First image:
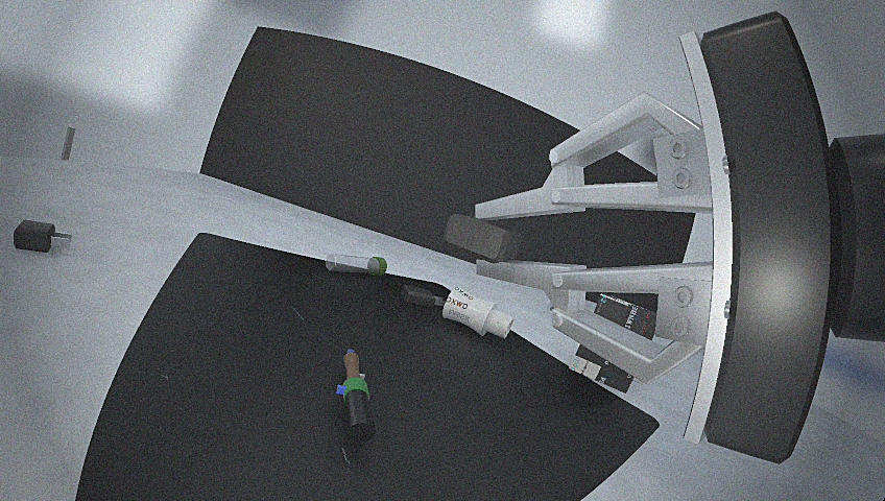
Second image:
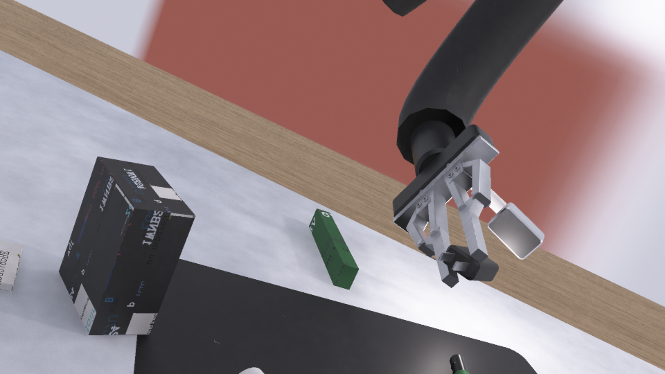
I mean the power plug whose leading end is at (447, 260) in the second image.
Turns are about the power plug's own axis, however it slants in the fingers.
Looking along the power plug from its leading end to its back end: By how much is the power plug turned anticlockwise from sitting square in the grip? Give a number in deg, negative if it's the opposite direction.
20

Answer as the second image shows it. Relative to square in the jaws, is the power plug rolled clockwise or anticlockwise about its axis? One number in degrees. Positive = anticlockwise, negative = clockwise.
20
